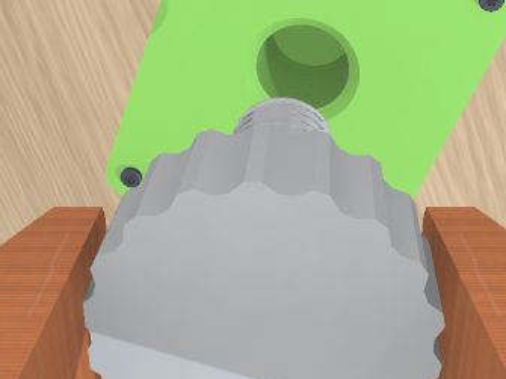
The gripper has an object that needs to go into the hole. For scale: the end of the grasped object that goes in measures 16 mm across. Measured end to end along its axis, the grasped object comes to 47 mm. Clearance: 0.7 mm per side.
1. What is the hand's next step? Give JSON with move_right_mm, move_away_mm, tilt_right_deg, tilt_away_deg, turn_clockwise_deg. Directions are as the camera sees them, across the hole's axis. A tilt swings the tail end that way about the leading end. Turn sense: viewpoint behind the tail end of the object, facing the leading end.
{"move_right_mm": 0.1, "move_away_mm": -0.4, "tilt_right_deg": -3, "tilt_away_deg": 3, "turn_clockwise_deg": 0}
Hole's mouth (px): (301, 72)
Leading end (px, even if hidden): (283, 140)
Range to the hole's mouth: 15.1 cm
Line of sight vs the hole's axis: 25 degrees
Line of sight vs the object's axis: 27 degrees
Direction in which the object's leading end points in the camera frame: [0.07, -0.42, 0.90]
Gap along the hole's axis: 0.026 m
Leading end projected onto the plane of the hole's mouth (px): (300, 74)
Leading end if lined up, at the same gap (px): (284, 139)
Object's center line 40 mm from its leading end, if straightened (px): (240, 309)
